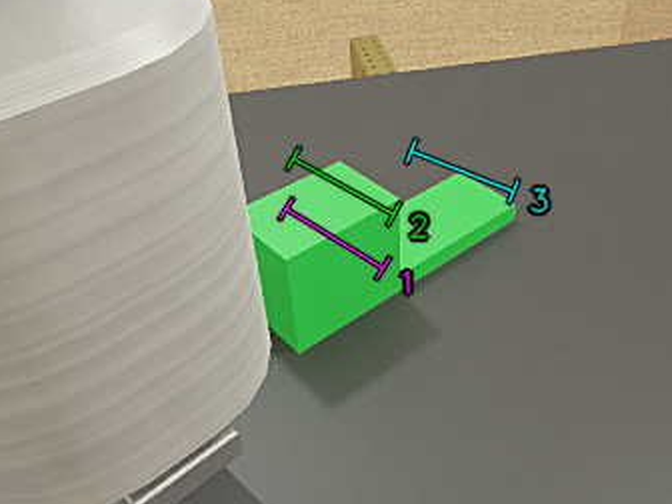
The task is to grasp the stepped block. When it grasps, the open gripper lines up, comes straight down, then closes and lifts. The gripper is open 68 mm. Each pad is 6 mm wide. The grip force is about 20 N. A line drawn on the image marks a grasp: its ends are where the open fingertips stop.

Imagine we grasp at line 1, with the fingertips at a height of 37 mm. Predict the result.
It's held firmly, and lifts cleanly.
